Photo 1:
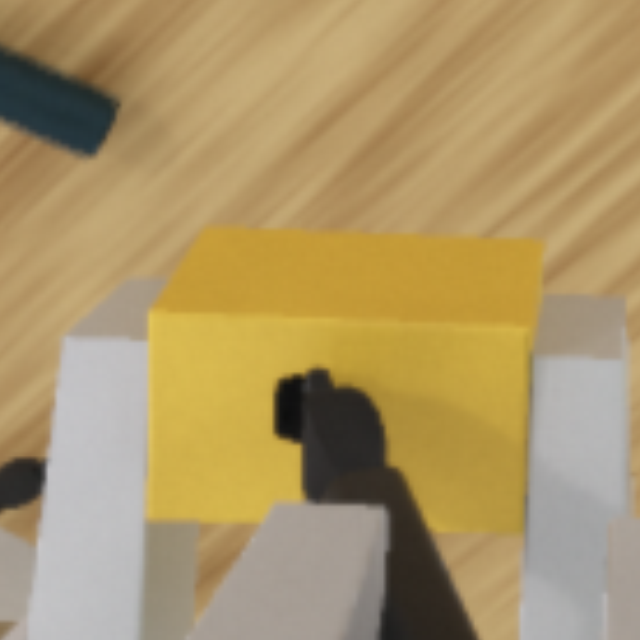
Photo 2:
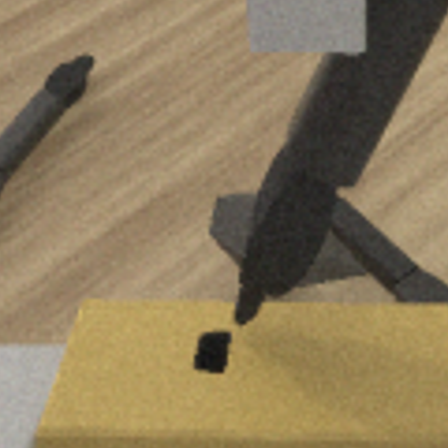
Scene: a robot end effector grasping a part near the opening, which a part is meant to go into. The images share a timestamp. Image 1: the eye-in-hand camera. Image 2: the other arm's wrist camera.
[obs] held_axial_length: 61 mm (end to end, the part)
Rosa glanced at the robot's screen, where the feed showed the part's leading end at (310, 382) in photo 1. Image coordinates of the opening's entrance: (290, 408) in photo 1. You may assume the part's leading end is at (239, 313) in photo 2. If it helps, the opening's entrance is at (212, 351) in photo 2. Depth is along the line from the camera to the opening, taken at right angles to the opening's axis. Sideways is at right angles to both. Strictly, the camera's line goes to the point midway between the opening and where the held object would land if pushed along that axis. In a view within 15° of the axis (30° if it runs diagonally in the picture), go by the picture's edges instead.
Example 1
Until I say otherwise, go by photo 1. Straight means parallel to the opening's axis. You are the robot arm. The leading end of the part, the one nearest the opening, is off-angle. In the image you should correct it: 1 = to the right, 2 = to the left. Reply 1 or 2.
1
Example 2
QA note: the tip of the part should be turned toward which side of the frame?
Right
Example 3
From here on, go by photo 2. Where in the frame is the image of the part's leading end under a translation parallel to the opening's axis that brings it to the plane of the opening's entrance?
(239, 330)
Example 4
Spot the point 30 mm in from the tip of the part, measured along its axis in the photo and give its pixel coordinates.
(386, 27)
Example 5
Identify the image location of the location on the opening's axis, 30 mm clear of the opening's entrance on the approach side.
(210, 2)
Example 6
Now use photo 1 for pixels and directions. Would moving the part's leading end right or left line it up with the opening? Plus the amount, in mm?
Left, 0.7 mm
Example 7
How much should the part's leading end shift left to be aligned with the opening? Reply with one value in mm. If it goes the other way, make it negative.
0.7
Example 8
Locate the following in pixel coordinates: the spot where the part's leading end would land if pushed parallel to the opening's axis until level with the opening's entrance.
(313, 374)
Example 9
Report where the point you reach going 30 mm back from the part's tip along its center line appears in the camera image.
(409, 623)
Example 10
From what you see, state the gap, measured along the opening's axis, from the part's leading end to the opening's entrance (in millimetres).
1.6 mm
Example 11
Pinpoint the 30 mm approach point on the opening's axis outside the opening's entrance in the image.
(208, 604)
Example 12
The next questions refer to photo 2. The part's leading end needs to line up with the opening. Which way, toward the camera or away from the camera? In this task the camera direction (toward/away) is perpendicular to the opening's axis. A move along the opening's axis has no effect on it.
Toward
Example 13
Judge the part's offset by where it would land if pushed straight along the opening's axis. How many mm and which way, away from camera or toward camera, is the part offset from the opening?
2.9 mm away from the camera.
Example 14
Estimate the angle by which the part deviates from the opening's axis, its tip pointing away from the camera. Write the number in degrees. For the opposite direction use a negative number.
12
